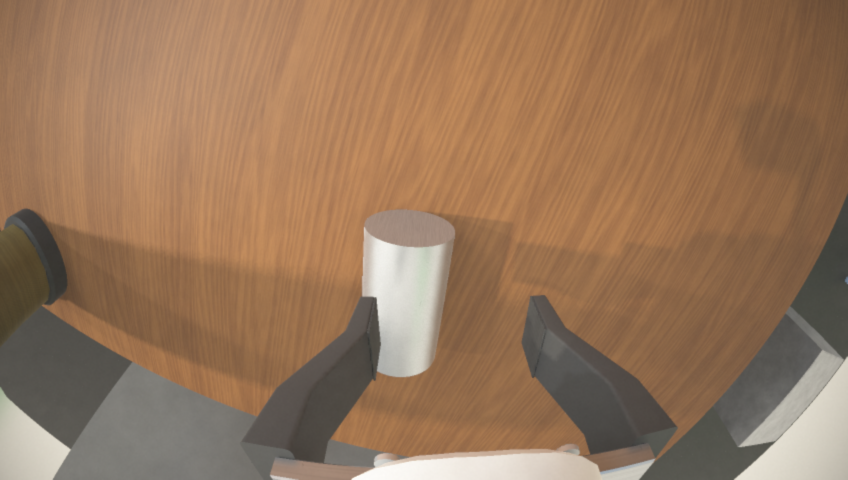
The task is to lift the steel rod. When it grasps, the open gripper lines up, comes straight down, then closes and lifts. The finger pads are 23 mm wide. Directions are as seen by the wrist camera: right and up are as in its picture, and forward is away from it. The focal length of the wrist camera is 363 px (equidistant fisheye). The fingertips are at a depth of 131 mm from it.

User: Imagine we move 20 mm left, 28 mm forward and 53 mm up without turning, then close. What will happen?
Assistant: The fingers miss it, and close on air.

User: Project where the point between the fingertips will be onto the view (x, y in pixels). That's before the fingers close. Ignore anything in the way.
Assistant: [402, 188]
